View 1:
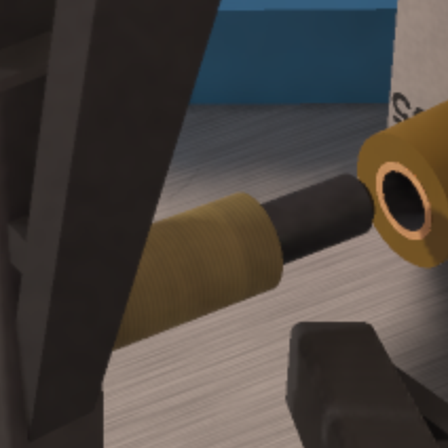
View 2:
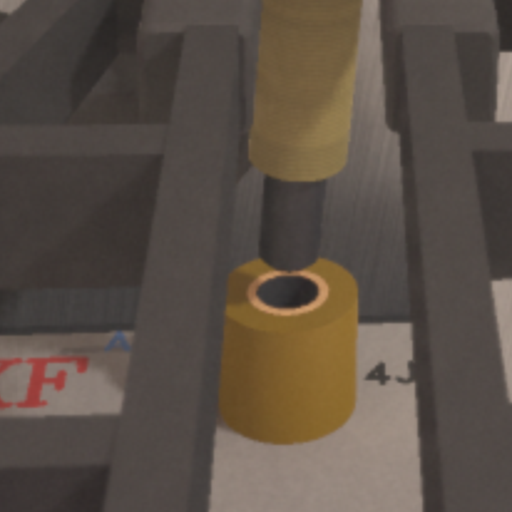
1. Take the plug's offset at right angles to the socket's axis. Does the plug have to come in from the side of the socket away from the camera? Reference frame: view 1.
No
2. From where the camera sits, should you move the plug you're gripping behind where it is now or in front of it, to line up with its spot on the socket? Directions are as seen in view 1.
Behind
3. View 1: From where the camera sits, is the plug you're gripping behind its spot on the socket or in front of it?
In front
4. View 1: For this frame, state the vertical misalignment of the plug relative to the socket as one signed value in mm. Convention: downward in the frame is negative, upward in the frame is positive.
+1.6 mm
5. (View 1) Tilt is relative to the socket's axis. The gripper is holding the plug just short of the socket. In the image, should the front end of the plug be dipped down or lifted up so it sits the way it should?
up
